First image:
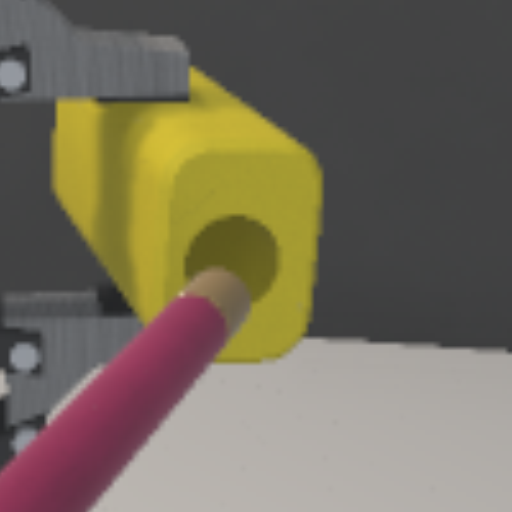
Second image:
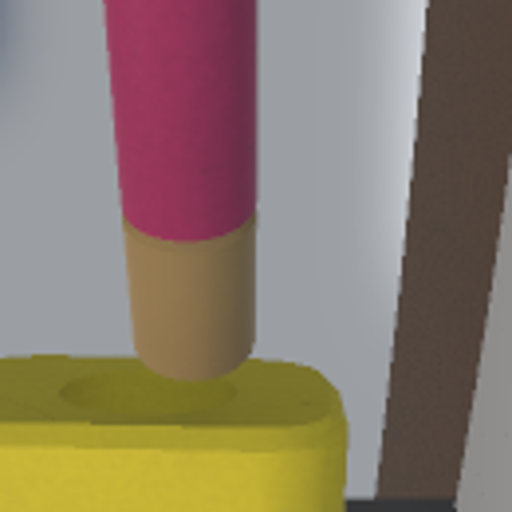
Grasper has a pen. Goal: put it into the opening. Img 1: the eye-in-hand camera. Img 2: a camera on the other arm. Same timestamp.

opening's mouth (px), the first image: [232, 263]
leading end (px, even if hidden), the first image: [220, 299]
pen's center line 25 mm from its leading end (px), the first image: [169, 356]
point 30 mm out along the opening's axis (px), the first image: [302, 341]
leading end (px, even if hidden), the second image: [194, 346]
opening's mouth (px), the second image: [148, 390]
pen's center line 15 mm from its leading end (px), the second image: [188, 186]
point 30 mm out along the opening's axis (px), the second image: [150, 5]
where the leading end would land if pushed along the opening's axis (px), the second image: [193, 400]
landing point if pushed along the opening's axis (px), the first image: [212, 288]
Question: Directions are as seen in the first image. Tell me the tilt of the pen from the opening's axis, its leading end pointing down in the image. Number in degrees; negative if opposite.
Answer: 0
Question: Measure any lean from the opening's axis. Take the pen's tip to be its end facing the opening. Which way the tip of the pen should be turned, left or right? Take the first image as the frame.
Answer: It should be turned to the left.
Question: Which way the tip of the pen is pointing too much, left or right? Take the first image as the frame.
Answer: It points too much to the right.
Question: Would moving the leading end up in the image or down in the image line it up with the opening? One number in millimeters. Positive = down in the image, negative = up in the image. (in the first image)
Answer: -4
